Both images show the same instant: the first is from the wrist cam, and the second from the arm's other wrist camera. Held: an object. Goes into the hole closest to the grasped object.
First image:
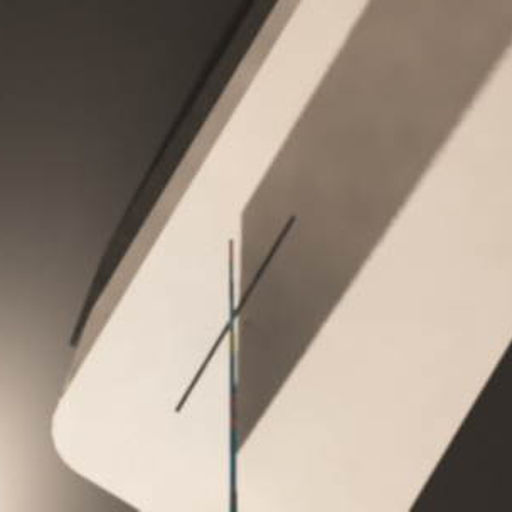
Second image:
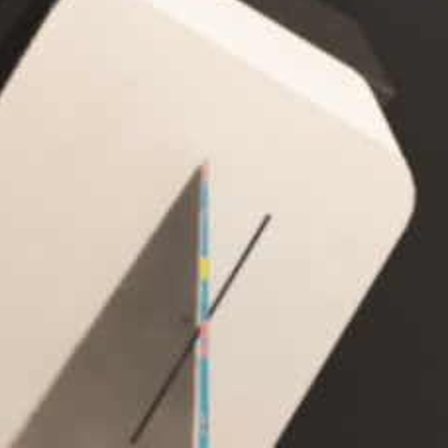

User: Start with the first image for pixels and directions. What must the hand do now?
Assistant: Tilt the object's rear end 2° nearer to the camera, pivoting on its tip. Twist it 31° clockwise, as seen from its rear end. Shift the object 1 mm to the right and 8 mm nearer to the camera. Then push it straight in.
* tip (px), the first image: (231, 352)
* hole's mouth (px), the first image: (235, 313)
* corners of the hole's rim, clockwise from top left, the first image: (289, 218), (294, 221), (180, 409), (176, 406)
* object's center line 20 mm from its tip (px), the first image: (231, 409)
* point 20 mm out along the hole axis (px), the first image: (235, 362)
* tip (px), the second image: (205, 296)
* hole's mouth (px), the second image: (200, 329)
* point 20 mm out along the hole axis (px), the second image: (200, 399)
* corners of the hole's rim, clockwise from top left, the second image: (264, 217), (269, 220), (137, 440), (131, 437)
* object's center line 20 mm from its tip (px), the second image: (205, 359)
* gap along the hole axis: 2 mm
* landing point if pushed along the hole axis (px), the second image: (205, 290)
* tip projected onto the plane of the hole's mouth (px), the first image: (231, 347)
